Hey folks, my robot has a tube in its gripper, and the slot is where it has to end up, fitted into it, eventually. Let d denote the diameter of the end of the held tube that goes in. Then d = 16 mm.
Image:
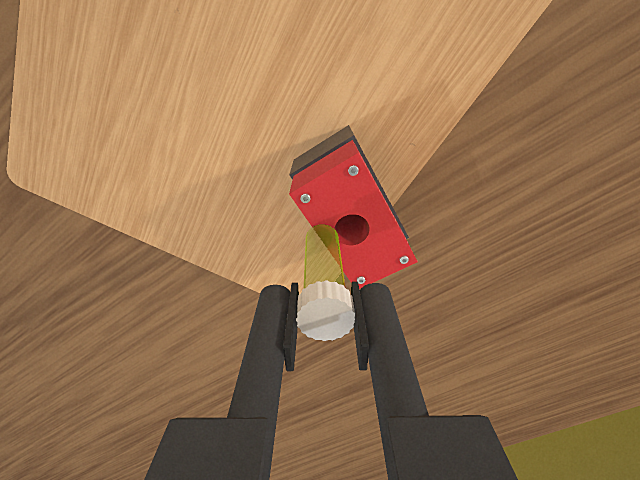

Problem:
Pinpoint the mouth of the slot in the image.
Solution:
(351, 230)

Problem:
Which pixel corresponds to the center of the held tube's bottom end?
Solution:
(321, 237)

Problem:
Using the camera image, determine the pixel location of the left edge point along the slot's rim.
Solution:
(334, 232)

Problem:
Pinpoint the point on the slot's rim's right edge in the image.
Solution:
(369, 228)

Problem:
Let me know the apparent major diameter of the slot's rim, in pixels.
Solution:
35 px

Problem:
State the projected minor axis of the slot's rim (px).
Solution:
31 px

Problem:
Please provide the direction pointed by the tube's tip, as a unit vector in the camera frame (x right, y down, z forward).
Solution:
[-0.01, -0.51, 0.86]

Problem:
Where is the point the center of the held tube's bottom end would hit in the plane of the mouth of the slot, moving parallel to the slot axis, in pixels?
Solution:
(321, 236)

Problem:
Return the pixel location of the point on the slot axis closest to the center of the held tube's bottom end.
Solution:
(352, 231)

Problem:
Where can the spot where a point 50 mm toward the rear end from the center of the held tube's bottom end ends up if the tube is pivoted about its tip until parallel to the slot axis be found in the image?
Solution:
(322, 308)

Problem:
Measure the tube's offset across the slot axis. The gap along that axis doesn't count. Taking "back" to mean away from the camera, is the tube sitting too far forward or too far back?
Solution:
too far back

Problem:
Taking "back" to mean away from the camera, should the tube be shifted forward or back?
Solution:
forward

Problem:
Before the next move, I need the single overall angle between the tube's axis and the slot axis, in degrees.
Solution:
2°
